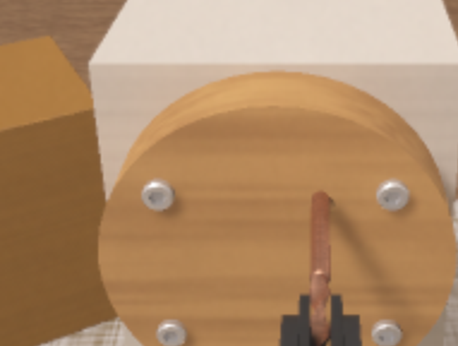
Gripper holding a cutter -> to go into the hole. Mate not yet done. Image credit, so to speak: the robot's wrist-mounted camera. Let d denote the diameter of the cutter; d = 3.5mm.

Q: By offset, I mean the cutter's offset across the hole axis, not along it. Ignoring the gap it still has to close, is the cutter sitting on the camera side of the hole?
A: Yes

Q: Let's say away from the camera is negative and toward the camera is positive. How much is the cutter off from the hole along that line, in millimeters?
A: +4 mm

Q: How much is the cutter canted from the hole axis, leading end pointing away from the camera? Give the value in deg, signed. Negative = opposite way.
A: -1

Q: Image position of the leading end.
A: [320, 197]

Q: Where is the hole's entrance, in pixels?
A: [324, 205]

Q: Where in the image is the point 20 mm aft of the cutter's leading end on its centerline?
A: [320, 268]

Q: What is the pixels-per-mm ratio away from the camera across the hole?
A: 4.3

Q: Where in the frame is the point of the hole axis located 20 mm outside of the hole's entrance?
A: [325, 272]

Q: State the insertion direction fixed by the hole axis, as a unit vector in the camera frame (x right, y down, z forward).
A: [0.00, -0.42, 0.91]

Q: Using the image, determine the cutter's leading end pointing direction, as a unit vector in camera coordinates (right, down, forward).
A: [0.00, -0.43, 0.90]

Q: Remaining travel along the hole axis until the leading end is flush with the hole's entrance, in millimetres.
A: 3 mm

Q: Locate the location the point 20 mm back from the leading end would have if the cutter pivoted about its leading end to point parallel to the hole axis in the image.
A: [320, 266]

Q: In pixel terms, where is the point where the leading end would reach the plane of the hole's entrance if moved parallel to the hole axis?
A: [320, 189]
